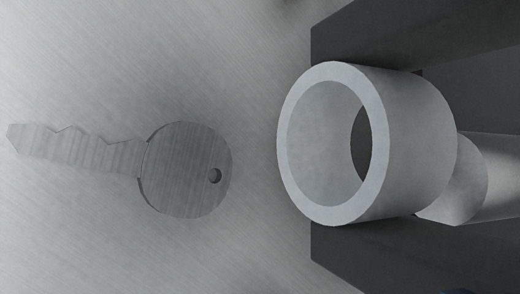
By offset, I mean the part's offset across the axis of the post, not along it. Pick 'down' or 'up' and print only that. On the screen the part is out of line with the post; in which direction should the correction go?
down
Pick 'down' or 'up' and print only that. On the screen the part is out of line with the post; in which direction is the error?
up
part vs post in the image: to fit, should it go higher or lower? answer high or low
low
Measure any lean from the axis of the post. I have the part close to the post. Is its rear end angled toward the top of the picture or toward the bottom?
Bottom
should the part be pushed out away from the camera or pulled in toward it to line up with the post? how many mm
pushed out away from the camera, 0.7 mm
